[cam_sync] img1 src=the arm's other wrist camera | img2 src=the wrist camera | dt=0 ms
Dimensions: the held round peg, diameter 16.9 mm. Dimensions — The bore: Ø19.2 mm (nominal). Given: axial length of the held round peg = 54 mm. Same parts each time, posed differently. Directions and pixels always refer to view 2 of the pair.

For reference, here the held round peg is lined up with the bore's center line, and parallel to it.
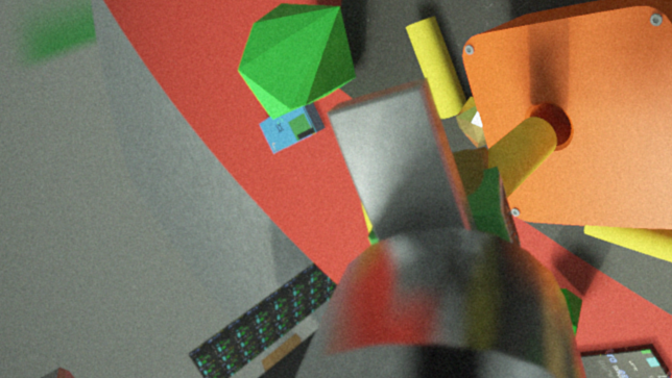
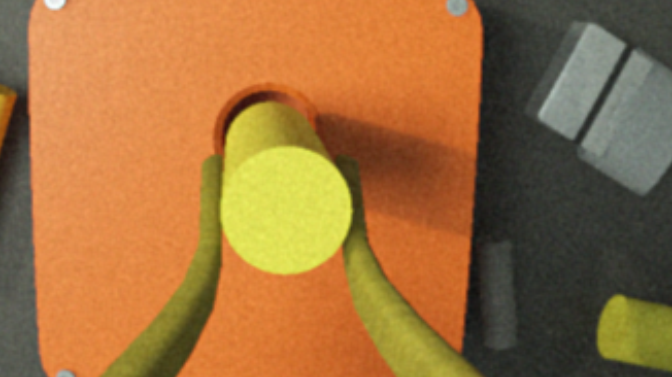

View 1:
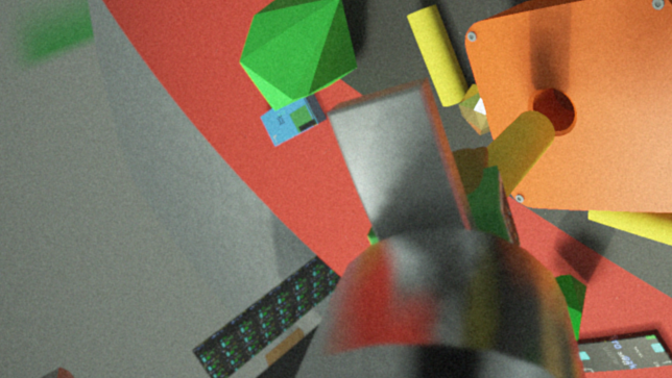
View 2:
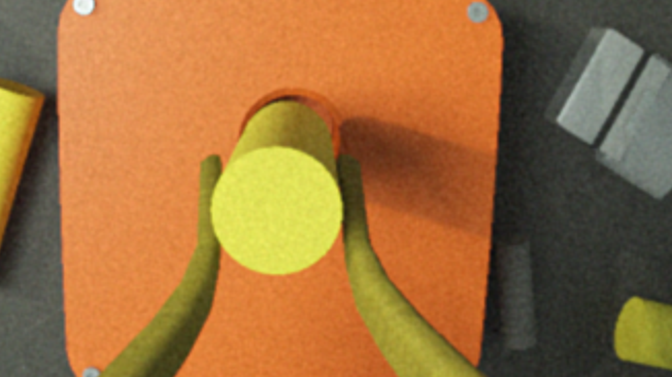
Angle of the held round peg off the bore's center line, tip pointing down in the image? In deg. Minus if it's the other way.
0

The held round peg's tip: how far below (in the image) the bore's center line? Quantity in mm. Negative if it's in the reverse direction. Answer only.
-1.4

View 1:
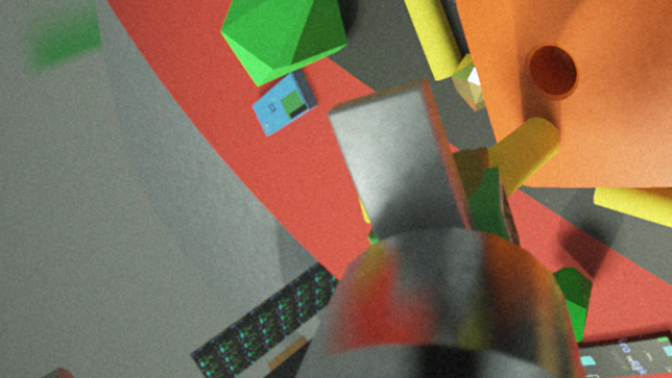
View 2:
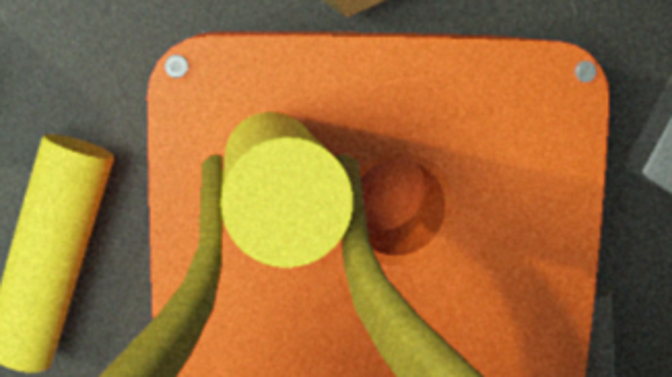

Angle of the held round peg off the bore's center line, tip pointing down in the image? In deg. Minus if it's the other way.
2

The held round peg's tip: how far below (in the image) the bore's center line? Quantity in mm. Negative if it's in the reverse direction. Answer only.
-10.7

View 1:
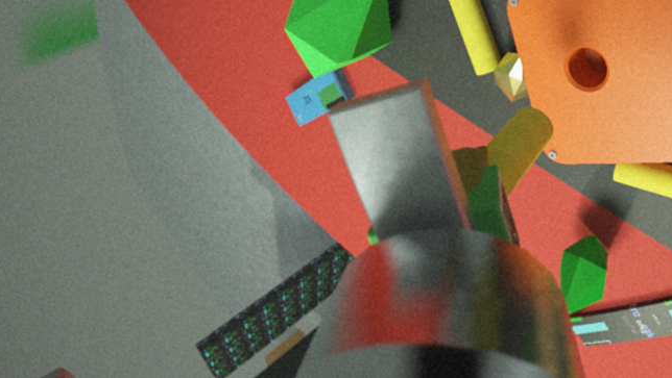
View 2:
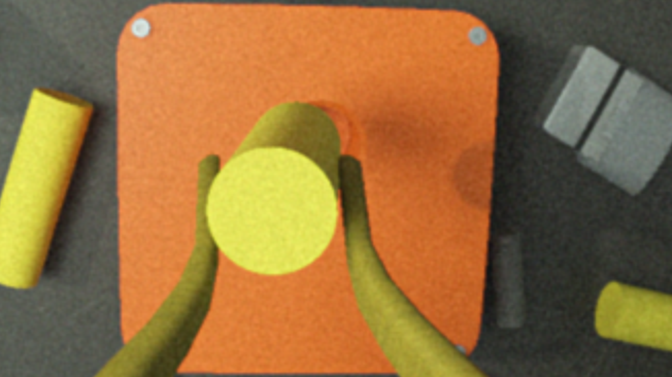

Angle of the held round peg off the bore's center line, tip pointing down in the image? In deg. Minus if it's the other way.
0

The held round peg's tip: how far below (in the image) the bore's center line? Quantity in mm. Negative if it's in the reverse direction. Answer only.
-7.2
